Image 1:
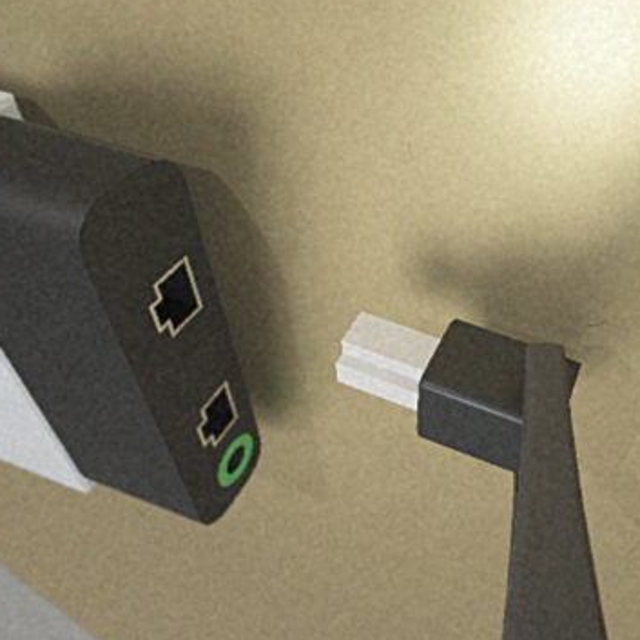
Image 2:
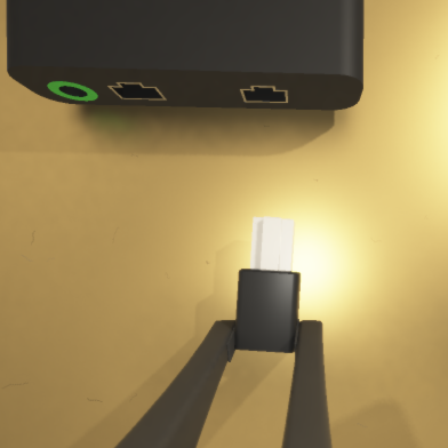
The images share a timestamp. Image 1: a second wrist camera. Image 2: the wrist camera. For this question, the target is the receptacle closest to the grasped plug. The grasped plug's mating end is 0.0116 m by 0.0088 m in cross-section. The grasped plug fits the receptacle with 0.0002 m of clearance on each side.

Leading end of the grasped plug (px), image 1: (352,346)
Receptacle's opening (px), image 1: (179,296)
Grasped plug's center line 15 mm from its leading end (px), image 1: (434,376)
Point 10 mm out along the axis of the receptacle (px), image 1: (226,311)
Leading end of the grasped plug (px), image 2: (274,219)
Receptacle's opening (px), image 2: (265,96)
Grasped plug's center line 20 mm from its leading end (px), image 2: (270,287)
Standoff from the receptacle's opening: 36.2 mm
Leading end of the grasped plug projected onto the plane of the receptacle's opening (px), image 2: (274,94)
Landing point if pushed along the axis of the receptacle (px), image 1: (171,288)

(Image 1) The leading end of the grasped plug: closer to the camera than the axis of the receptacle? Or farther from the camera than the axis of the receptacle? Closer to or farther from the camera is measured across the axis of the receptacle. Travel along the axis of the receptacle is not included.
Closer

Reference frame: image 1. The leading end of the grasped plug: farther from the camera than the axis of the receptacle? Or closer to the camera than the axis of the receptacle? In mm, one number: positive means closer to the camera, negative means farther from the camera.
3.1

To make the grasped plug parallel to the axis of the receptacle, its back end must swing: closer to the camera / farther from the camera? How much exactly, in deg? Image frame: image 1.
3° closer

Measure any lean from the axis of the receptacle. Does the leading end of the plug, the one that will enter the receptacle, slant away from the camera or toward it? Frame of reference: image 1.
toward
